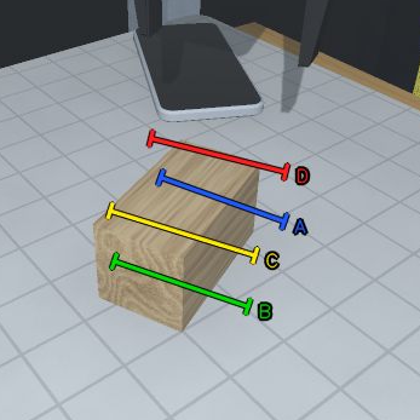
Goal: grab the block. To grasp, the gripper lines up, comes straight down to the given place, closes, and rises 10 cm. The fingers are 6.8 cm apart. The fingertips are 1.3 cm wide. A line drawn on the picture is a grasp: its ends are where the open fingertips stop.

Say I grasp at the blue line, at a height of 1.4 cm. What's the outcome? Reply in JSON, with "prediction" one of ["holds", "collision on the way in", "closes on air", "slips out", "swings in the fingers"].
{"prediction": "holds"}
